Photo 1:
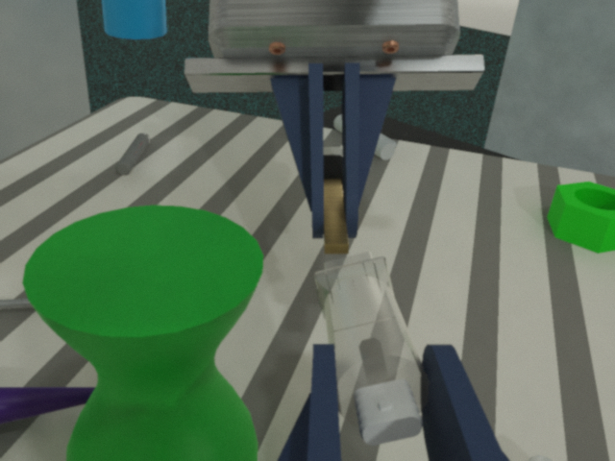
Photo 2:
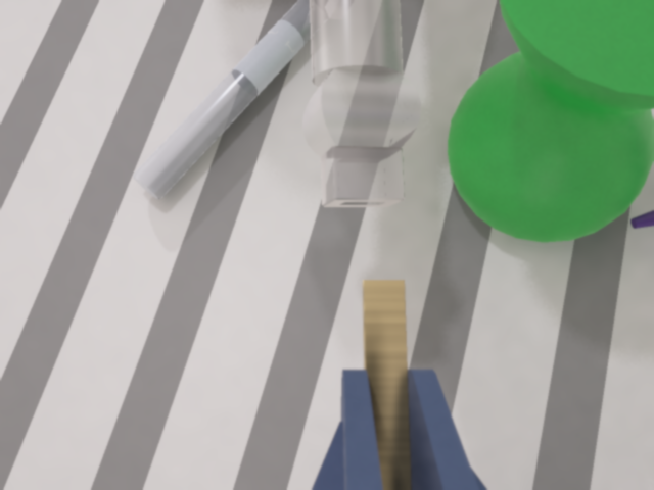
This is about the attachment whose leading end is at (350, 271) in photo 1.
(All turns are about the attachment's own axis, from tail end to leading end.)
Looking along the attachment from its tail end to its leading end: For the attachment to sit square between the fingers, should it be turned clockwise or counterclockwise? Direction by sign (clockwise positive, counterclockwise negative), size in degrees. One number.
14
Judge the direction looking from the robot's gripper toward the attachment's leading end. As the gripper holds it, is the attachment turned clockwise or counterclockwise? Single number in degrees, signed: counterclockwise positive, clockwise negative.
14
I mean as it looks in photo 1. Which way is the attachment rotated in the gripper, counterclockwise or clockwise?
counterclockwise
